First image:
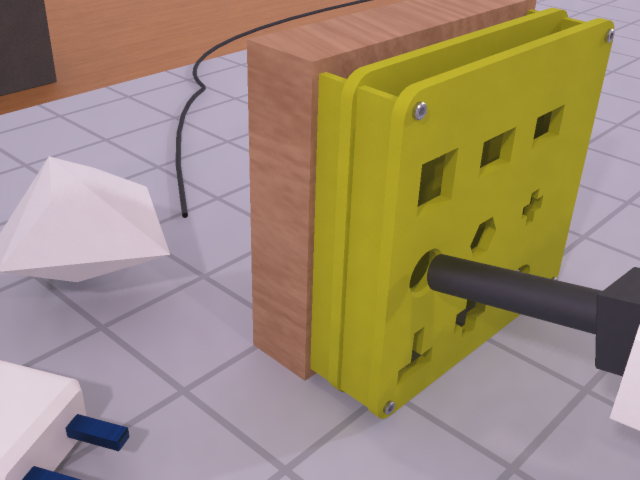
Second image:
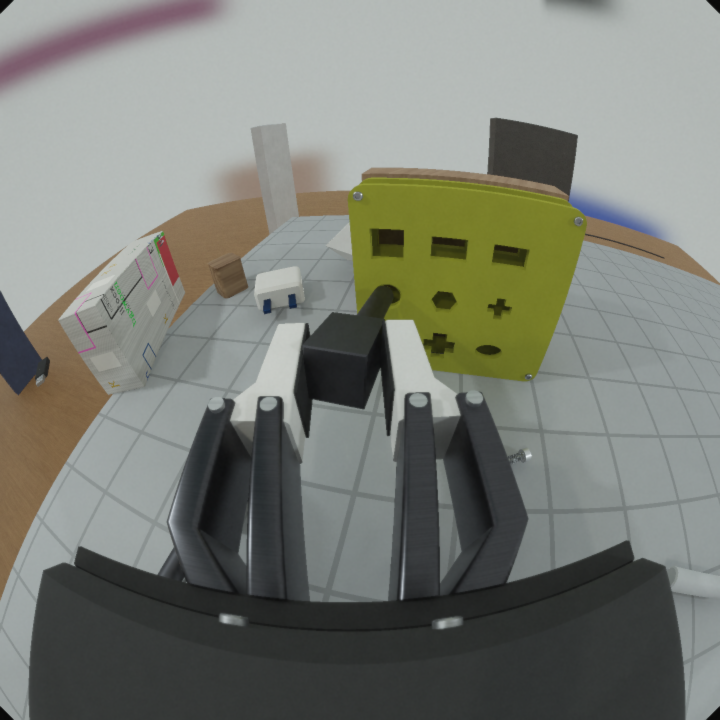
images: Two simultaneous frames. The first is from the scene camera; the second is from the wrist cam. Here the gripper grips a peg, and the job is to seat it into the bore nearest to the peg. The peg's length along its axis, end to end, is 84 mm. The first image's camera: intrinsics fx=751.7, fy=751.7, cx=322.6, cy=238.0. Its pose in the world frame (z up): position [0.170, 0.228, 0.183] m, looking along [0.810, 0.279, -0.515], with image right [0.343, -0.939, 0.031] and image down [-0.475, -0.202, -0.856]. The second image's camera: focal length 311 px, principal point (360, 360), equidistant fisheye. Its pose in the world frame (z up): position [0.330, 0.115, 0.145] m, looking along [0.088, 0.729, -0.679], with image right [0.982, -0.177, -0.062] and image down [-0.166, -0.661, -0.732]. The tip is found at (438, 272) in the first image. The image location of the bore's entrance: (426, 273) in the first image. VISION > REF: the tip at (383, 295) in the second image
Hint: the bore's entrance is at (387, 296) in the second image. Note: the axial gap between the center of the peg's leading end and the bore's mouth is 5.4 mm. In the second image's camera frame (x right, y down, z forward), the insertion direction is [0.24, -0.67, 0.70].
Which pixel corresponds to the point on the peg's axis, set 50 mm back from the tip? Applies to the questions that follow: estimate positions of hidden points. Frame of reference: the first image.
(595, 311)
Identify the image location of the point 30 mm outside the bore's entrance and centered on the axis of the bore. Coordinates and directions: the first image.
(509, 315)
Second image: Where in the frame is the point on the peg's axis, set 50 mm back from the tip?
(360, 333)
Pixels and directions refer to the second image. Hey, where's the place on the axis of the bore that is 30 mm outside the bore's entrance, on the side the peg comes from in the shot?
(377, 328)
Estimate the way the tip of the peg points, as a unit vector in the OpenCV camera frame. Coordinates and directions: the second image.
[0.25, -0.49, 0.84]
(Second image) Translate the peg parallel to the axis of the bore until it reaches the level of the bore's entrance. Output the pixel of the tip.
(384, 290)
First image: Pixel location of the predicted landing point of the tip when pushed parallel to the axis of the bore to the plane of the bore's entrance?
(424, 265)
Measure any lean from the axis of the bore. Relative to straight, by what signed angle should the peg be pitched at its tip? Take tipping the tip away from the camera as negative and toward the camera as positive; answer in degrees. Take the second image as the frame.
+13°
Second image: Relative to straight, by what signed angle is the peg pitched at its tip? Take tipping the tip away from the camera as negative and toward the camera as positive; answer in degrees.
-13°
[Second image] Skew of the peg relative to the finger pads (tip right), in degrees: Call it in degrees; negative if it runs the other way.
15
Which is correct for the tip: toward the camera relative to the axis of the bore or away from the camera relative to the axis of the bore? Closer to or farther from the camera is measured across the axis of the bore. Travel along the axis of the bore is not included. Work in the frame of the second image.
Toward
